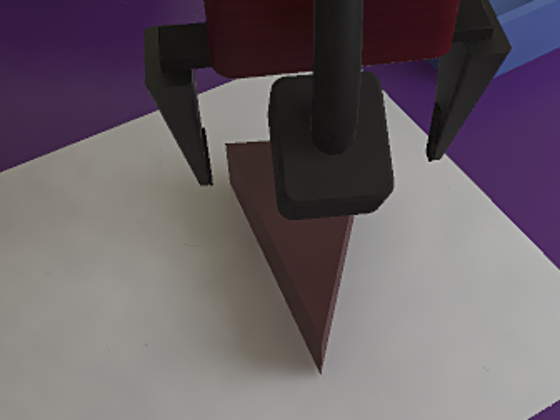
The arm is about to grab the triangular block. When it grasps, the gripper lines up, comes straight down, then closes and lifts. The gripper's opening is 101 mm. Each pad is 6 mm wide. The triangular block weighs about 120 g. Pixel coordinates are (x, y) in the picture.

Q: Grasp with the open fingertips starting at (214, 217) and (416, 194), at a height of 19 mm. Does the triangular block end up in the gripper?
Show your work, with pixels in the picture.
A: Way in: clear.
The fingers overlap it by 11 mm from their tips.
Width at the pads: 52 mm
Once gripped, the pads press on it about 15° from head-on.
Weight: about 120 g
Center of mass: (303, 217), 3 mm horizontally from the middle of where it's gripped
The pads can hold that.
Answer: Yes.
